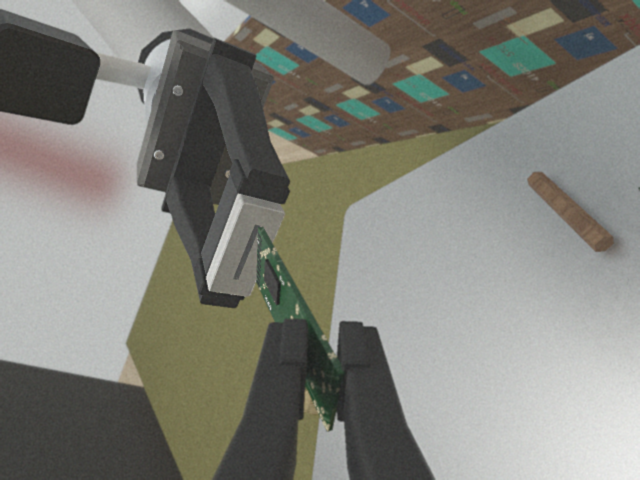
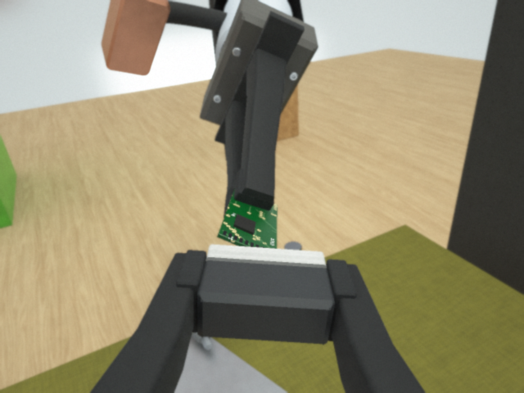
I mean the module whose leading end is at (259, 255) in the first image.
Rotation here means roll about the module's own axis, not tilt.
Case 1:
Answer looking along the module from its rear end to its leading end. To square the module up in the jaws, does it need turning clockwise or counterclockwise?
Counterclockwise

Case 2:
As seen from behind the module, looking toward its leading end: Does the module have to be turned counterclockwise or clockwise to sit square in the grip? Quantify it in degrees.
Counterclockwise, 3 degrees

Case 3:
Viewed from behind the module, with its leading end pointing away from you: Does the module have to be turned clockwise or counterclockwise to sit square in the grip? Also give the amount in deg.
Counterclockwise, 3 degrees
